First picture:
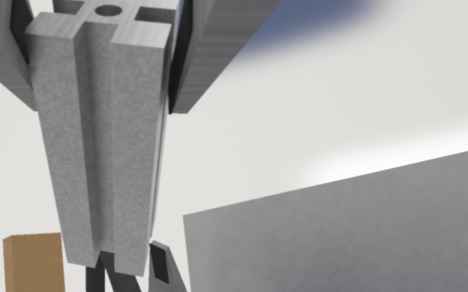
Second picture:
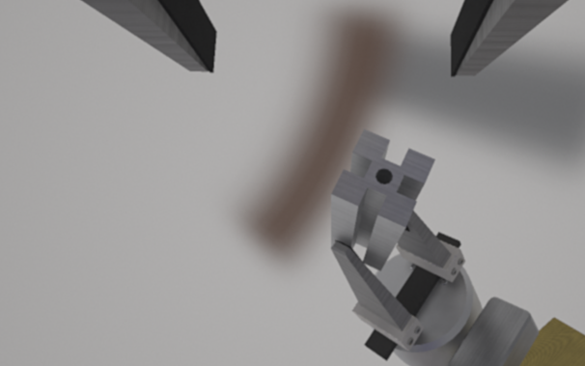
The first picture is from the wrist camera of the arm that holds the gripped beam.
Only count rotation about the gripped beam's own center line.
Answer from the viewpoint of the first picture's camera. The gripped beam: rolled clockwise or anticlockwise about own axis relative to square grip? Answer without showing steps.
Clockwise
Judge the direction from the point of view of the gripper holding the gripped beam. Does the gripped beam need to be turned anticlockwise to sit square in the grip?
Yes
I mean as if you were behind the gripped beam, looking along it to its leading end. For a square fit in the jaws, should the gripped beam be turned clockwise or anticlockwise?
Anticlockwise
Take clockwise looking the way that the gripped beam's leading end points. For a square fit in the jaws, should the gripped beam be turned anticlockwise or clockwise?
Anticlockwise
